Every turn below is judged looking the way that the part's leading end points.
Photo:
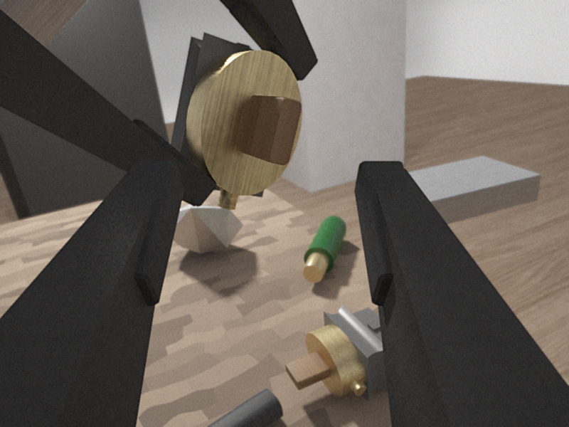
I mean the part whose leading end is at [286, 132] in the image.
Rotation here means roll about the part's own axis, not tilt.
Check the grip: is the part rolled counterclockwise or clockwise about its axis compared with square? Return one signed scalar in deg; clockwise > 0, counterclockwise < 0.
+29
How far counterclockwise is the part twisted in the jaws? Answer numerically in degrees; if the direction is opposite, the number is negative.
-29
